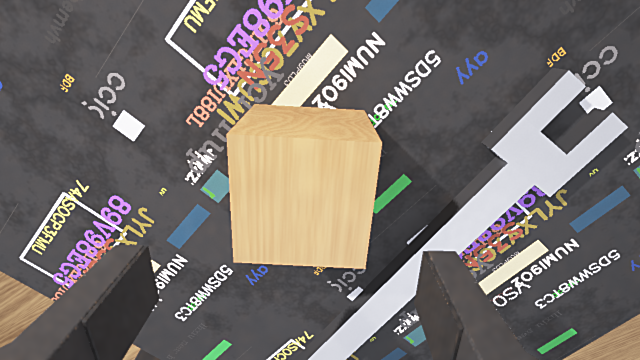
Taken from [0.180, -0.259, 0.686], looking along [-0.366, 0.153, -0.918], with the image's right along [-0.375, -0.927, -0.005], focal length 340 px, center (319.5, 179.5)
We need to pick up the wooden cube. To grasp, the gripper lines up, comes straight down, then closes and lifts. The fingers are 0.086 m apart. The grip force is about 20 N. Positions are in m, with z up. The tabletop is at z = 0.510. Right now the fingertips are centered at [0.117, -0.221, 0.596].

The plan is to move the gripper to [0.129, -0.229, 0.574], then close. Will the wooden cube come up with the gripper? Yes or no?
No
